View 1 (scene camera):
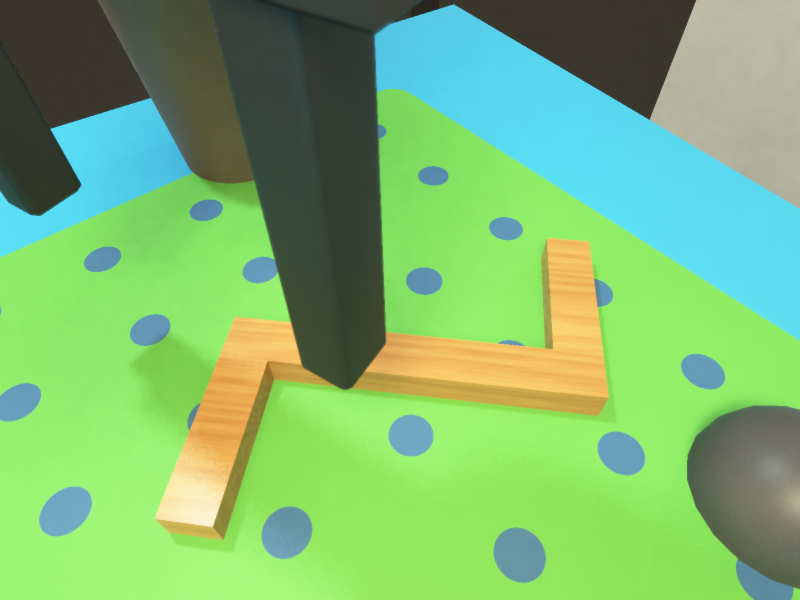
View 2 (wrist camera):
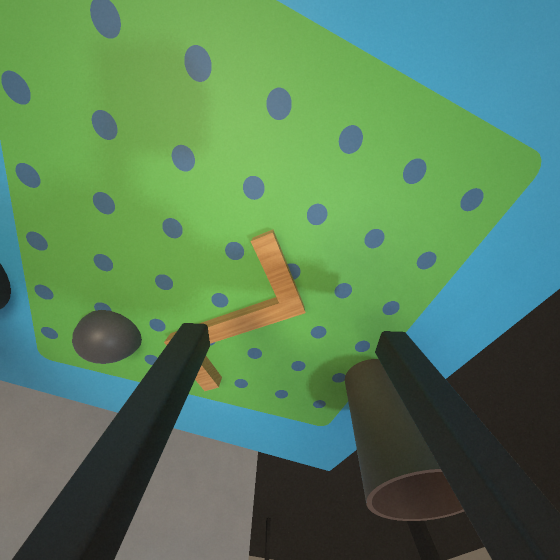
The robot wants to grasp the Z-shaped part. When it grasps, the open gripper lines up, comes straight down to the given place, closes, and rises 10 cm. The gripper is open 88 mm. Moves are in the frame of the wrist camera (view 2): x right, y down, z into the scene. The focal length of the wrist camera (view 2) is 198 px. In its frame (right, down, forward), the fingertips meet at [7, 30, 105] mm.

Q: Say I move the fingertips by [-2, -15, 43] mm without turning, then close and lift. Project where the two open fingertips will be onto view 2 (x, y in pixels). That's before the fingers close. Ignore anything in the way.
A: [227, 297] and [344, 302]

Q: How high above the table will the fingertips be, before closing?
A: 16 mm

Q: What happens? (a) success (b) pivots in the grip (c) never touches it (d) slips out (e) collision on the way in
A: c

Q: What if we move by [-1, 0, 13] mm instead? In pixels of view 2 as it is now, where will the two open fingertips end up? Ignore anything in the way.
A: [216, 327] and [364, 333]

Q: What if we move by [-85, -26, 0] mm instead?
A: [49, 283] and [217, 290]

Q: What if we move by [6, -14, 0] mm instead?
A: [221, 307] and [387, 314]

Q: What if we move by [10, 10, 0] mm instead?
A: [229, 352] and [395, 359]

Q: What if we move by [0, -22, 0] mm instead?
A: [210, 291] and [376, 299]

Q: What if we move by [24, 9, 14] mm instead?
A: [259, 342] and [405, 347]

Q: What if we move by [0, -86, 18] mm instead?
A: [220, 186] and [362, 193]

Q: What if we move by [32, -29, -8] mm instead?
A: [270, 278] and [450, 286]
